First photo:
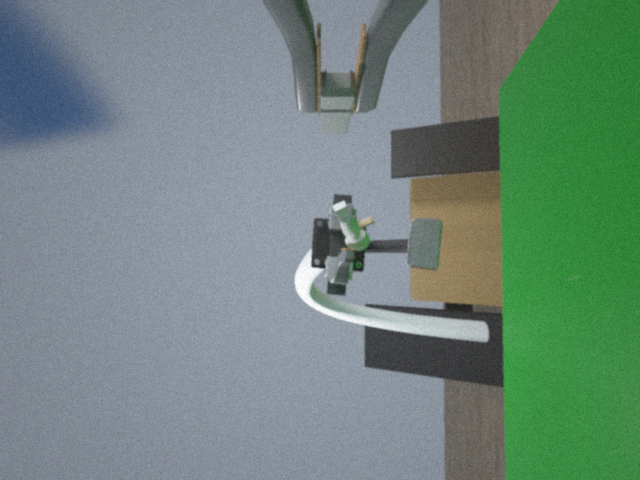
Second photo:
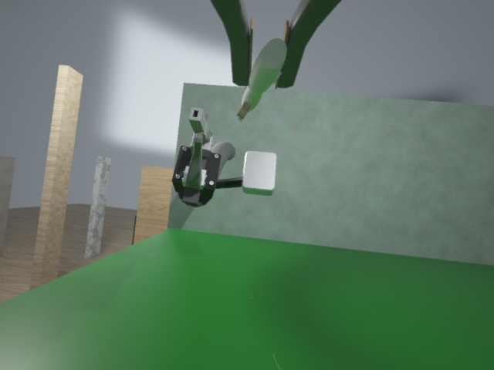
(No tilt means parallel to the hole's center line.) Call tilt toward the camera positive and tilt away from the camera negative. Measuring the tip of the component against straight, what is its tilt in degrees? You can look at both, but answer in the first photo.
-10.3°
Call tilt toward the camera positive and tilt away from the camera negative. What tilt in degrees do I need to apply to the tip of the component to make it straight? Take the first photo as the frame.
+10.3°
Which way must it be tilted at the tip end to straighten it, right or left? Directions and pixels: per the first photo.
right
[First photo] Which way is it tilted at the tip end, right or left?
left
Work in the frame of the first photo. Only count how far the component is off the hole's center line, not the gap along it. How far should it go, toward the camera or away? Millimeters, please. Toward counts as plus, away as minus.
-30.3 mm
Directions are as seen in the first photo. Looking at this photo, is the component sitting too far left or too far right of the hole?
It's sitting too far right.
